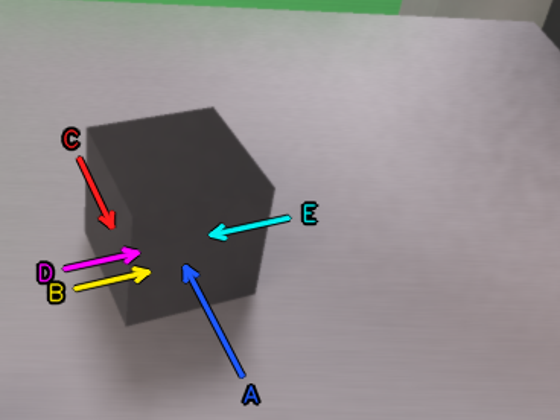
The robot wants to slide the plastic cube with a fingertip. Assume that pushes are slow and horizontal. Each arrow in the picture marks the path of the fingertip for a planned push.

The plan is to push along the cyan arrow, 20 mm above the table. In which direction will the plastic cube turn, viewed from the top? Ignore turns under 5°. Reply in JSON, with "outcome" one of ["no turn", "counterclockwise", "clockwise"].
{"outcome": "clockwise"}
